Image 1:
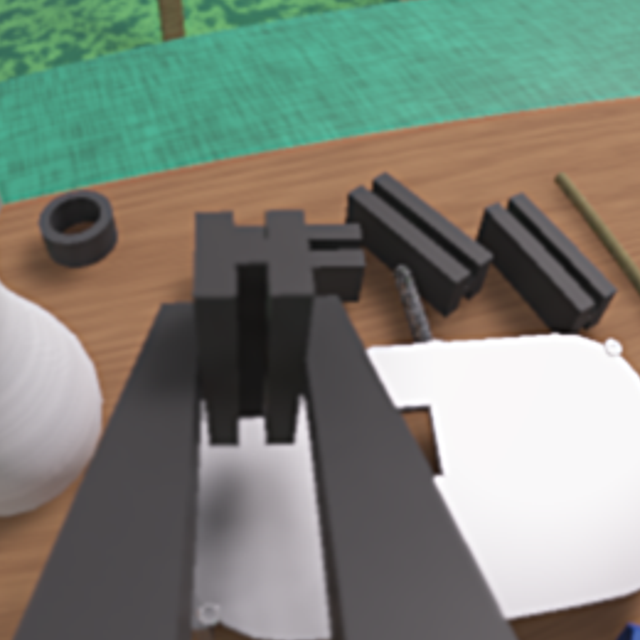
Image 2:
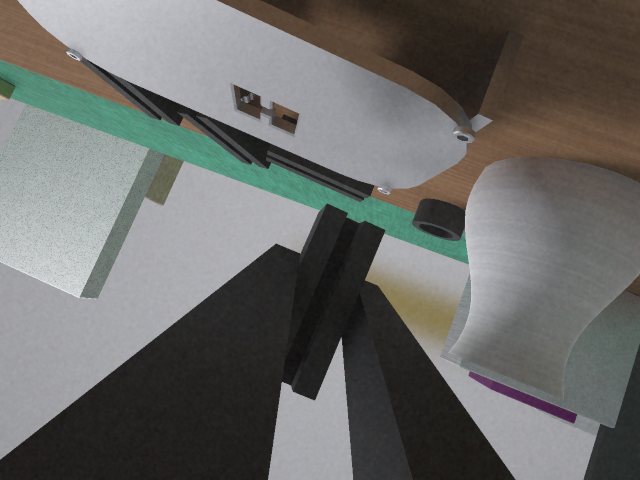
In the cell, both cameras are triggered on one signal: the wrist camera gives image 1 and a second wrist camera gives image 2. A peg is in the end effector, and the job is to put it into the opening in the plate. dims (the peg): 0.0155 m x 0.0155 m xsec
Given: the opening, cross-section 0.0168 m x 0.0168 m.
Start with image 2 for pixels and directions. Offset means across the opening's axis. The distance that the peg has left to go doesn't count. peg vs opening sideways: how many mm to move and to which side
30 mm, left
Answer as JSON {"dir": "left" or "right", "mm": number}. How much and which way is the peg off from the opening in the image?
{"dir": "right", "mm": 30}
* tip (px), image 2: [350, 220]
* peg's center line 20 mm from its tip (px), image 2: [319, 293]
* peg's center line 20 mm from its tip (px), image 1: [251, 347]
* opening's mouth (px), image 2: [265, 112]
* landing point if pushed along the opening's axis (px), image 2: [373, 161]
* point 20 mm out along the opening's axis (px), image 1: [415, 393]
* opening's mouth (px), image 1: [398, 441]
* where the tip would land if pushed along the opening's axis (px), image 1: [252, 448]
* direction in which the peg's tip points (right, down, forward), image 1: [0.03, 0.66, 0.75]
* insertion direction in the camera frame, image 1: [0.06, 0.65, 0.75]
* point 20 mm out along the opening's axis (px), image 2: [234, 183]
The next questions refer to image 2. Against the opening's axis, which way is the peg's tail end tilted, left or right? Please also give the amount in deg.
1° left
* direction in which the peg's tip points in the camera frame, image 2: [0.39, -0.91, 0.12]
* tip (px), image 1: [251, 408]
